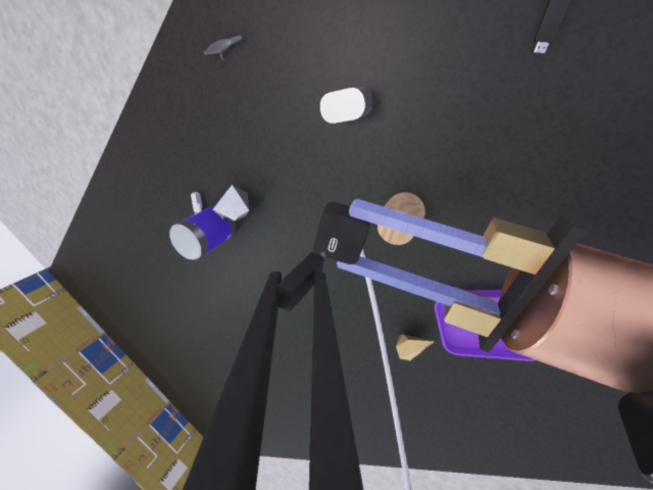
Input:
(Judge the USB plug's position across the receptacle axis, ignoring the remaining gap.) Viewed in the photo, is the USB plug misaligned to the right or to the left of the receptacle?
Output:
Left

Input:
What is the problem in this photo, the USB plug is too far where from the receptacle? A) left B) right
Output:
A

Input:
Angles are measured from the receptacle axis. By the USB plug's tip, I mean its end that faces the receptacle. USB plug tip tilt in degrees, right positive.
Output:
17
